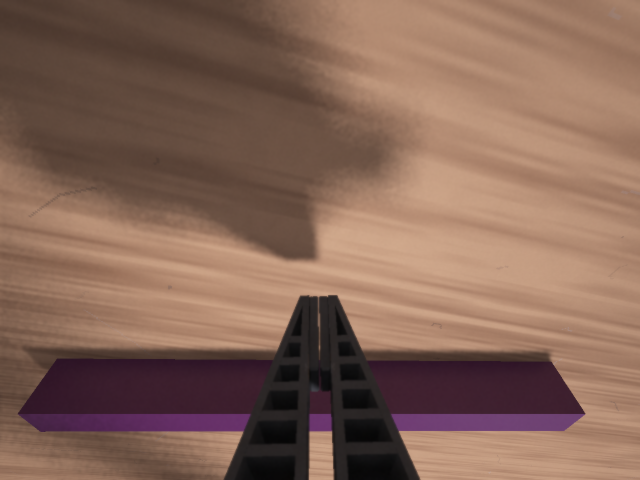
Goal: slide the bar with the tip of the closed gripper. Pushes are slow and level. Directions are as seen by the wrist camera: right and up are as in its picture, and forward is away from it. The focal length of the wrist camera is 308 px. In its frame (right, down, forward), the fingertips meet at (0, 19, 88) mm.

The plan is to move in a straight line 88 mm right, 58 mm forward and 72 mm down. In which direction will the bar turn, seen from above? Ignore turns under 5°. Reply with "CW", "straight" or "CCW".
CW

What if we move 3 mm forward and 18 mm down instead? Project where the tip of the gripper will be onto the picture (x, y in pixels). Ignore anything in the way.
(318, 365)
